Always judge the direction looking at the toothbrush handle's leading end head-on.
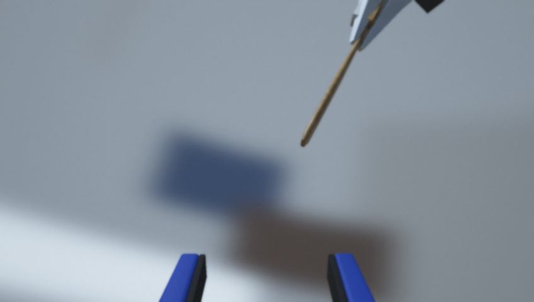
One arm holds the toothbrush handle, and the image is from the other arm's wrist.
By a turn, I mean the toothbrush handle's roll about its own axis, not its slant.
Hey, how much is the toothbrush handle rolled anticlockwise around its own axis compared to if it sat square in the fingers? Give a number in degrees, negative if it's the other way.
30
